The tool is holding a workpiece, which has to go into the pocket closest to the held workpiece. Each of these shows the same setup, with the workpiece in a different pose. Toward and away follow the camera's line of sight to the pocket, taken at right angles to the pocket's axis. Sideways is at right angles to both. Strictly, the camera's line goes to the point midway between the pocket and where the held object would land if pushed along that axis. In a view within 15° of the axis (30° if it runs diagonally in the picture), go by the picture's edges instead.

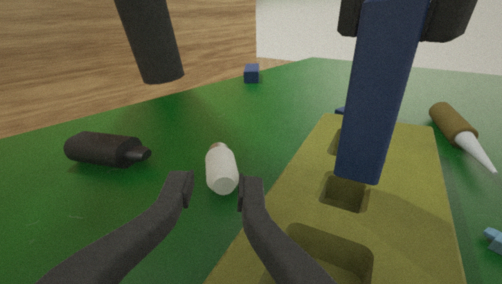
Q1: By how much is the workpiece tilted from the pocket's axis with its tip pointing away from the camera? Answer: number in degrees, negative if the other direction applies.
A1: -4

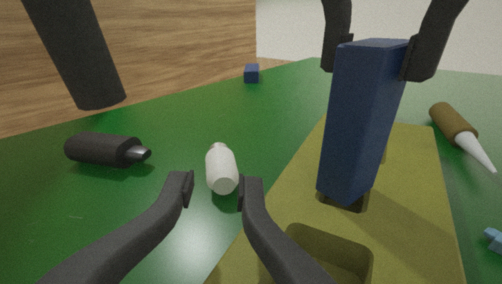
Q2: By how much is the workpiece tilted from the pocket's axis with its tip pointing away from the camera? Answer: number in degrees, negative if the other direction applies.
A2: 0

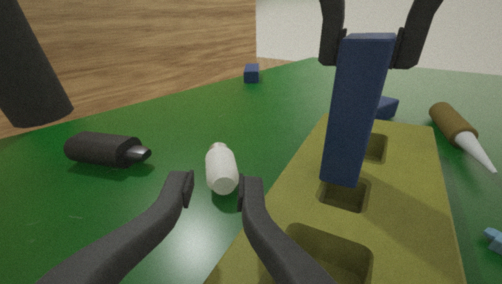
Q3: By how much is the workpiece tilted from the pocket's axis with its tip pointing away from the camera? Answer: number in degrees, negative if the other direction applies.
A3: 0
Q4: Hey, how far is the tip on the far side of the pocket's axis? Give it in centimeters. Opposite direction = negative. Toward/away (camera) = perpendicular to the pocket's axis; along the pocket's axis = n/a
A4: +1.20

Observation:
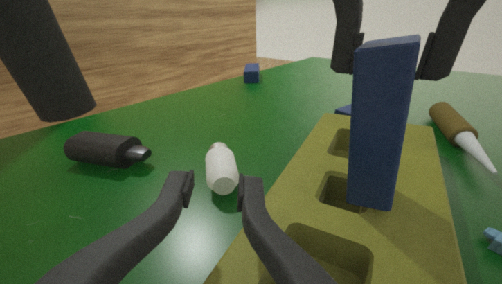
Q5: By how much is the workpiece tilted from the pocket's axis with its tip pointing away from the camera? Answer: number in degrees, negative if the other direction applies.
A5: 0

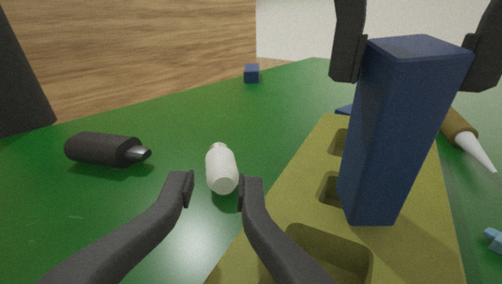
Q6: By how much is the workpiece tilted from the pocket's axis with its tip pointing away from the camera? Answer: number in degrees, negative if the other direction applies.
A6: +6
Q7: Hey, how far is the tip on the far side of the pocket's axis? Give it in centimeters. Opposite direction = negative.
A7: -1.15

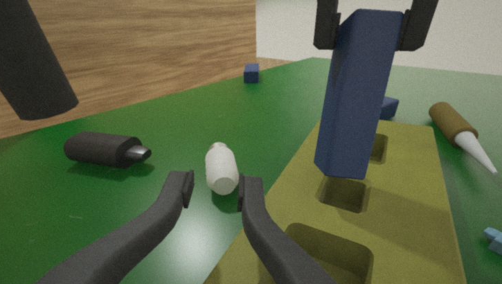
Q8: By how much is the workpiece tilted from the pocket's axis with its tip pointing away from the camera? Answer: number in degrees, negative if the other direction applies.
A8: -19

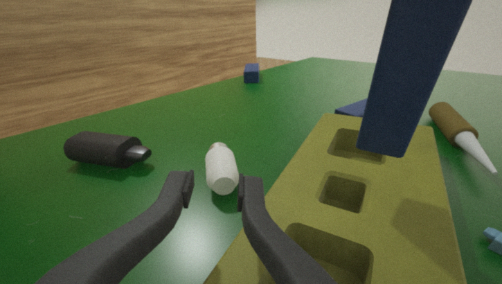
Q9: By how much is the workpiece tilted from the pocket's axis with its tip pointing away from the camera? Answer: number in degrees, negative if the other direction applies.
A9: +11
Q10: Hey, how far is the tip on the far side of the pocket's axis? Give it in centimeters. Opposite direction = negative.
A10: +0.85

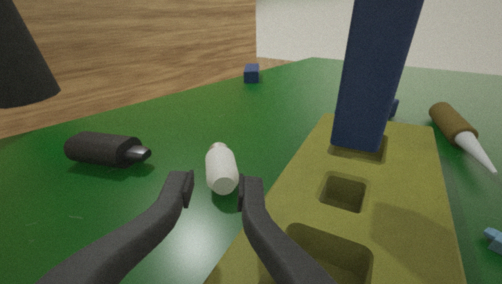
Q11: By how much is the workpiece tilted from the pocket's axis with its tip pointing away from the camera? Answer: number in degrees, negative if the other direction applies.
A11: 0
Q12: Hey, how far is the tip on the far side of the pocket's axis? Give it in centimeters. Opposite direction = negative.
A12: 0.00
